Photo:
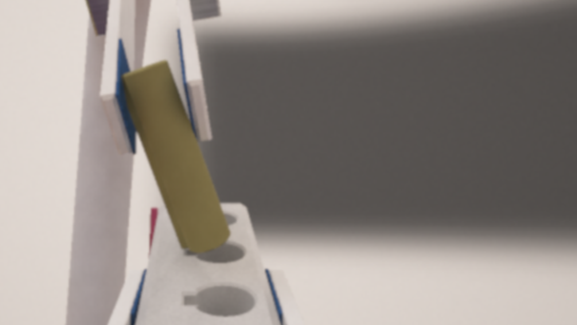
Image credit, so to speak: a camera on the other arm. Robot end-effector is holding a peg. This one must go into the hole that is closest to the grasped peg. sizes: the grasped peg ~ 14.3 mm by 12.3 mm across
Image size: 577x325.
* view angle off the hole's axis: 66°
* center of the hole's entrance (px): x=218, y=250
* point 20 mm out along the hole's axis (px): x=219, y=180
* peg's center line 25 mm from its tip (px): x=179, y=158
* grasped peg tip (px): x=210, y=241
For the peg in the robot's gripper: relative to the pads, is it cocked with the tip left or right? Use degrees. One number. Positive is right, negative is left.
10
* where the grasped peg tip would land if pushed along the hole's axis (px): x=210, y=251
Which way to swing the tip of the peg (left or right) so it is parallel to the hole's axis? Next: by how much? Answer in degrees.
20° left
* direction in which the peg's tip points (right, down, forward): [0.34, 0.94, 0.11]
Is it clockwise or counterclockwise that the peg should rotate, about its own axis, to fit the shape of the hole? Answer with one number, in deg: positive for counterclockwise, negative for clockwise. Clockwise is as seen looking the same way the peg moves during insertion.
16
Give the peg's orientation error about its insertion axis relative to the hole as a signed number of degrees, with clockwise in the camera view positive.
16°
